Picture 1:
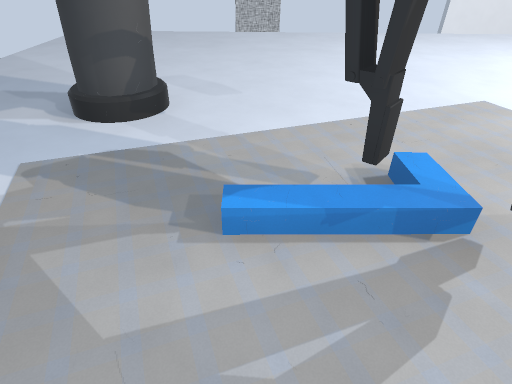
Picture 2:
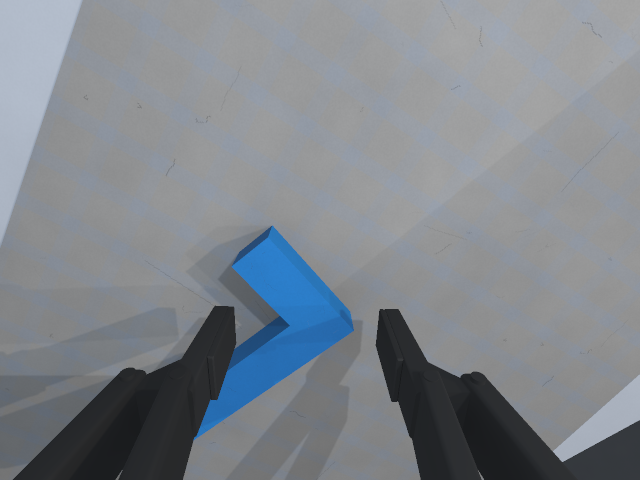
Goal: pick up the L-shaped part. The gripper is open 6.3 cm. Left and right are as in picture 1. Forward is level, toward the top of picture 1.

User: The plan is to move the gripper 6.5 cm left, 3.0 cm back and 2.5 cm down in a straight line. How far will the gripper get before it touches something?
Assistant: About 3.0 cm
